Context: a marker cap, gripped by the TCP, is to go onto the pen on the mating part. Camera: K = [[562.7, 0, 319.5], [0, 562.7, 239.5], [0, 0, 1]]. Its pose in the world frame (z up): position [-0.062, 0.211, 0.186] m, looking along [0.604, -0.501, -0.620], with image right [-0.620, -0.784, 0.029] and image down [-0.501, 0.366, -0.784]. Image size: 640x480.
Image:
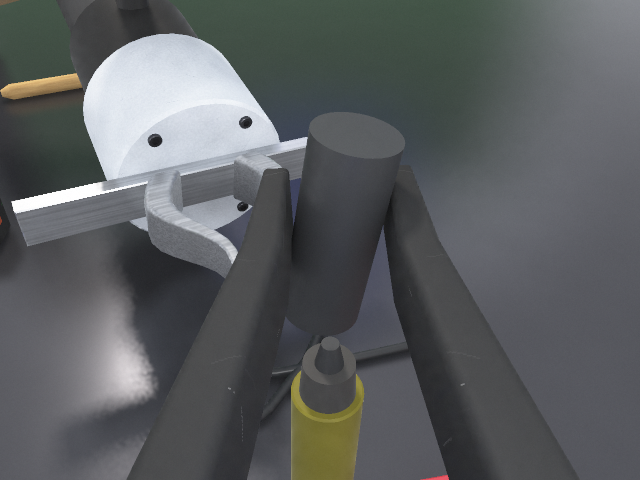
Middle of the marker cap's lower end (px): [320, 307]
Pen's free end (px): [330, 343]
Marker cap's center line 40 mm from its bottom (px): [352, 157]
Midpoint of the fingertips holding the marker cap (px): [337, 200]
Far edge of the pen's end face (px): [330, 336]
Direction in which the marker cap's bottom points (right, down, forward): [-0.15, 0.78, 0.60]
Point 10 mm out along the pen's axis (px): [332, 315]
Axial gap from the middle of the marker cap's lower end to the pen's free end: 12.6 mm

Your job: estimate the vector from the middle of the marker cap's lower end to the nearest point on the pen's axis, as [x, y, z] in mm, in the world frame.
[-1.7, -2.4, 0.0]

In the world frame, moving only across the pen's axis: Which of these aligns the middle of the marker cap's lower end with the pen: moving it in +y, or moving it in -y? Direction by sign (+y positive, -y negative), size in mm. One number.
-2.4

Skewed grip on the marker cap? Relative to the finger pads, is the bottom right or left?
Left

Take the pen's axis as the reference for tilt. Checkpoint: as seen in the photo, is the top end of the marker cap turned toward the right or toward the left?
right

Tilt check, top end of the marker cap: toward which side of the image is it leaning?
Right

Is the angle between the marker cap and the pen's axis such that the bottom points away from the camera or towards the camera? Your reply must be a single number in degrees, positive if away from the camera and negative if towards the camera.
-1
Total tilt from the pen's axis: 7°
